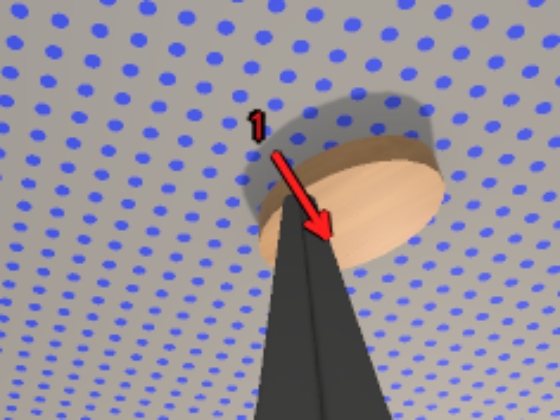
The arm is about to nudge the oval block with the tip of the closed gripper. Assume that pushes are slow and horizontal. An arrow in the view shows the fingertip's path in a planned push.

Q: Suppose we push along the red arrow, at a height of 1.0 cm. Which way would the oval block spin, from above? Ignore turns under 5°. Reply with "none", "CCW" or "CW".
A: CCW
